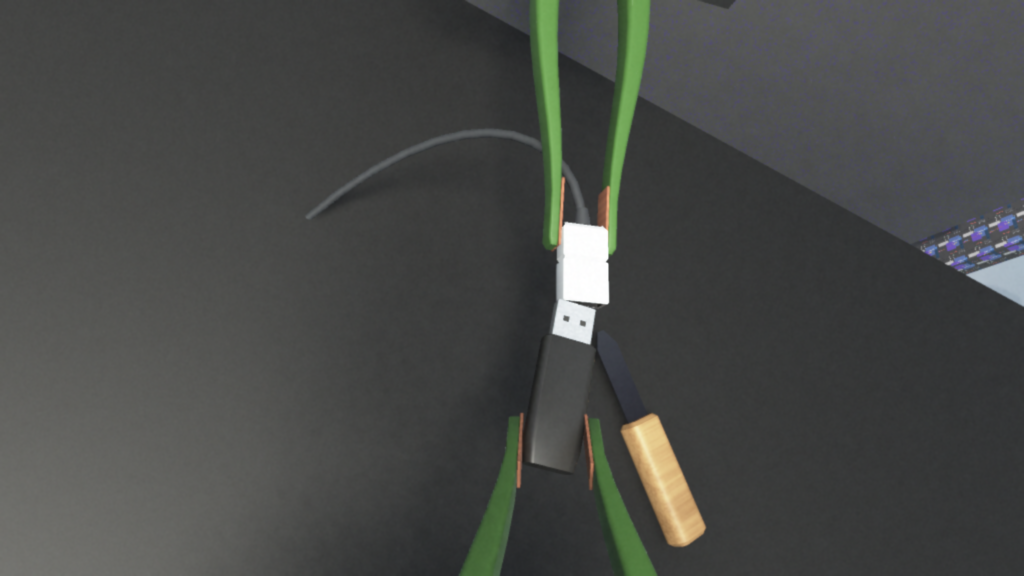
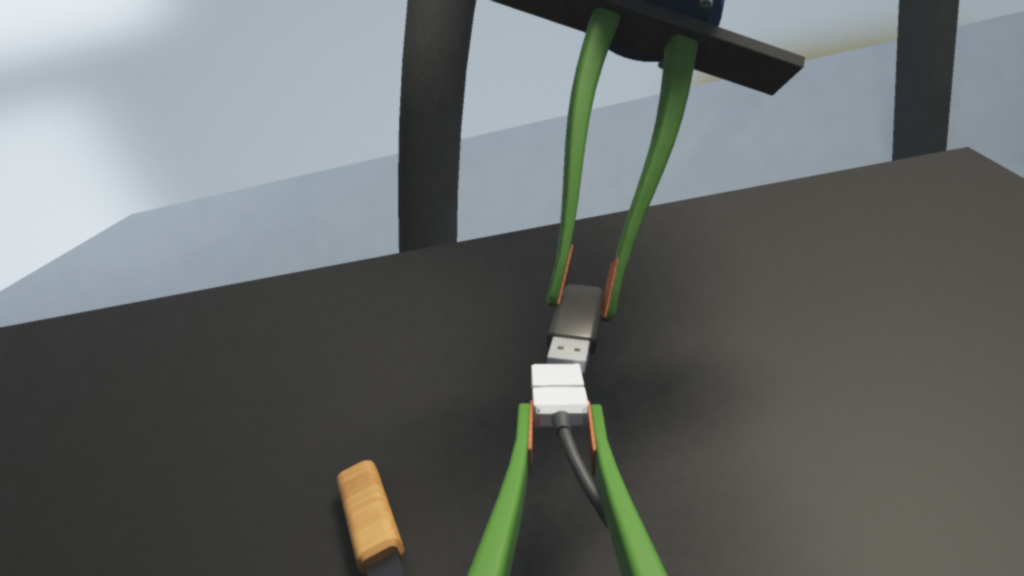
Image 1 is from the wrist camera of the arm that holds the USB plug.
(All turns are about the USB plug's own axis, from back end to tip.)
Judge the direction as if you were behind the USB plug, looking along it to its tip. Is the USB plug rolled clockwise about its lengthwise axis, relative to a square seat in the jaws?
Yes
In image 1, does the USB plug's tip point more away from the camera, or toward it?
Away
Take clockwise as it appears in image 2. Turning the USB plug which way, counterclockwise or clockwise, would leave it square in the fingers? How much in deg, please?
17° clockwise
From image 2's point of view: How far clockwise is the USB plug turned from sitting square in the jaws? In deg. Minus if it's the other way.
-17
